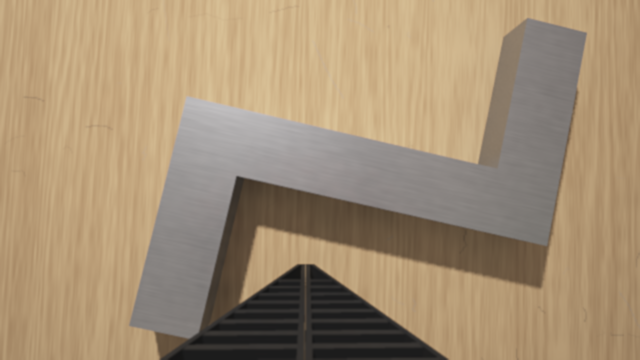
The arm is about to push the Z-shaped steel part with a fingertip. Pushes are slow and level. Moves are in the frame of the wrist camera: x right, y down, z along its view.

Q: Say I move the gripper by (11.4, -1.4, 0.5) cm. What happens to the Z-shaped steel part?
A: It slides along with almost no turn.

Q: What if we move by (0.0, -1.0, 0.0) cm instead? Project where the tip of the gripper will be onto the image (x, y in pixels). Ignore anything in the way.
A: (305, 251)

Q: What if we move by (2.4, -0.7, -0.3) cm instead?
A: (366, 259)
